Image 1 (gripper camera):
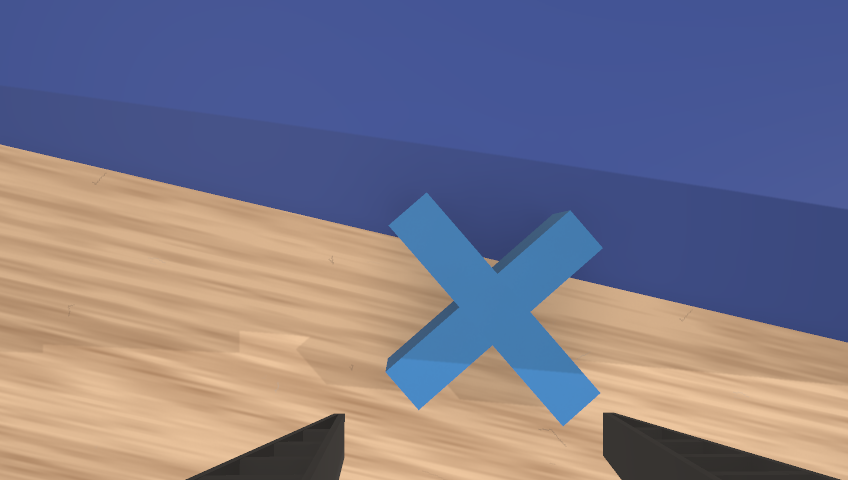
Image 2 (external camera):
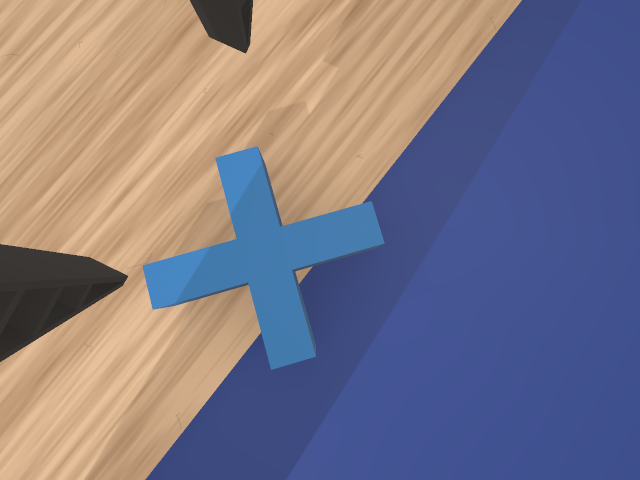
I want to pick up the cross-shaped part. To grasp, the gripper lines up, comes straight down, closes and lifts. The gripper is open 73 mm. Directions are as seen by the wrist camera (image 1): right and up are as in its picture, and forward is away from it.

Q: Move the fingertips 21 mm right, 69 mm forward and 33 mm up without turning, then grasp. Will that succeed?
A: Yes

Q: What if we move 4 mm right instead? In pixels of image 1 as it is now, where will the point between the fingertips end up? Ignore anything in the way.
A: (487, 434)
